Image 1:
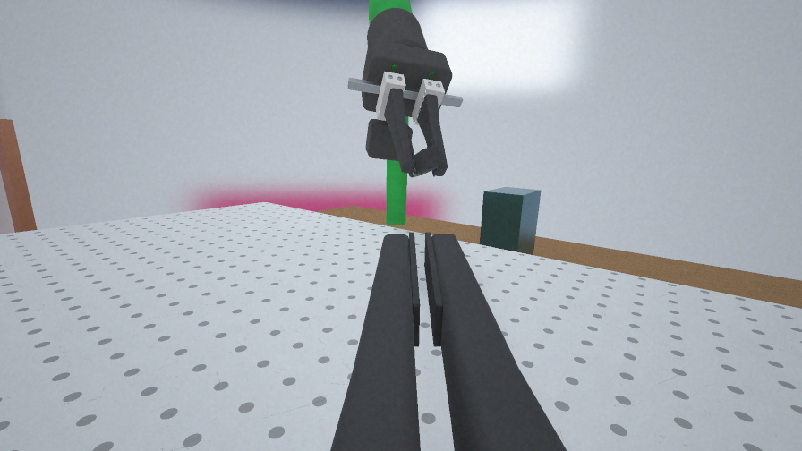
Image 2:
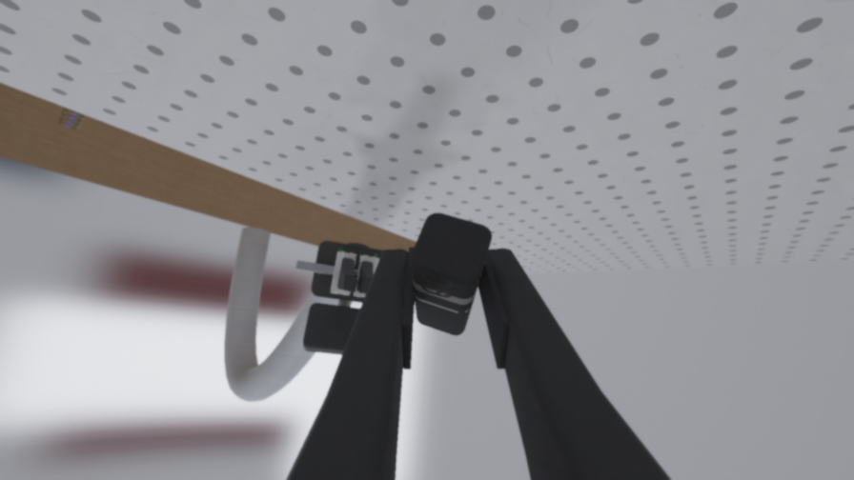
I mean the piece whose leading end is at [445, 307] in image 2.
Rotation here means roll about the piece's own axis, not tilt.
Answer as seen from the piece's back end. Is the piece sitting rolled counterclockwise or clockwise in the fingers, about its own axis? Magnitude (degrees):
20° clockwise
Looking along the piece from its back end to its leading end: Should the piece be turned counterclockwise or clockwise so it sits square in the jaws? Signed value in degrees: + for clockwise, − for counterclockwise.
-20
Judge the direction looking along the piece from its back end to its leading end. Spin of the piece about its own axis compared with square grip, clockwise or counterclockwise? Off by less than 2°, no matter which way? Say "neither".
Clockwise
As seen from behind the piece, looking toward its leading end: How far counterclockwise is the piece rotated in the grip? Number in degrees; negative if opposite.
-20
